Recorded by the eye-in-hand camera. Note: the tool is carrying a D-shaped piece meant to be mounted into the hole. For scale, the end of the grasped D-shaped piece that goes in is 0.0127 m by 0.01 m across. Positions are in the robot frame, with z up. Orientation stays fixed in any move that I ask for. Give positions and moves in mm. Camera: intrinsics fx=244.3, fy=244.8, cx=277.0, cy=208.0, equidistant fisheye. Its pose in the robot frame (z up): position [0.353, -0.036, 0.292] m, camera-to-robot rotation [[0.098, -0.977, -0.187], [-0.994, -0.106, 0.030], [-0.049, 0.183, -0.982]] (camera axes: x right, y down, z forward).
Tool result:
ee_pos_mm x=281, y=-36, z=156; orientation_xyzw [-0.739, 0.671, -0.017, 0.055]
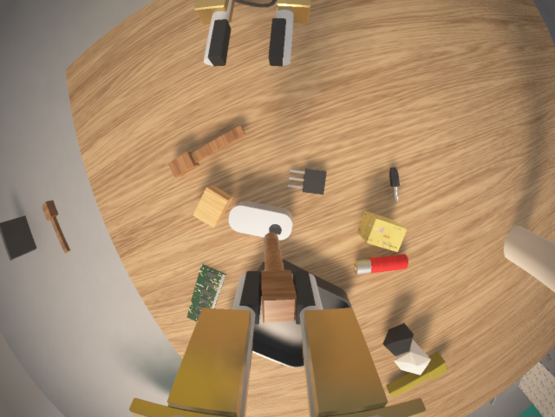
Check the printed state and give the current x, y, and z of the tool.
x=281, y=-36, z=156
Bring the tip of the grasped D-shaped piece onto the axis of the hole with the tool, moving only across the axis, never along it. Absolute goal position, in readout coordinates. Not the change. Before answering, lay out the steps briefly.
Now at x=281, y=-36, z=156
Move by x=-3, y=-2, z=0
x: 281 - 3 = 278
y: -36 - 2 = -38
z: 156 + 0 = 156
So: x=278, y=-38, z=156
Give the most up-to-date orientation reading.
[-0.739, 0.671, -0.017, 0.055]
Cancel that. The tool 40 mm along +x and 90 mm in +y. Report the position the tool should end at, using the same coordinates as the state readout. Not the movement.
x=321, y=54, z=156
